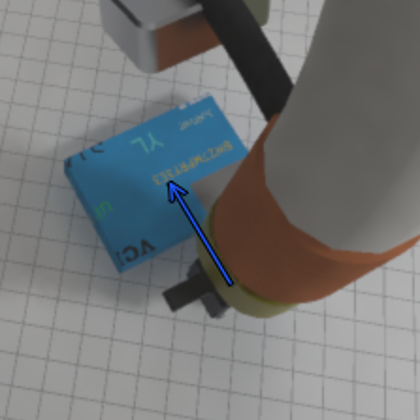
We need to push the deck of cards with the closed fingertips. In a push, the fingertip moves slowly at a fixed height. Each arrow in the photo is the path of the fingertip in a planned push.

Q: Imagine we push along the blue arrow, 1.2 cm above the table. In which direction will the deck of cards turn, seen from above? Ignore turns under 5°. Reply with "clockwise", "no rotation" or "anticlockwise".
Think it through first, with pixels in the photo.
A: The push goes from [230, 283] to [170, 183].
In the photo, it goes mostly up.
The center of mass is at [165, 180].
The push's line passes through the center of mass.
Pushing up, through the center of mass, slides it with almost no turn.
Answer: no rotation
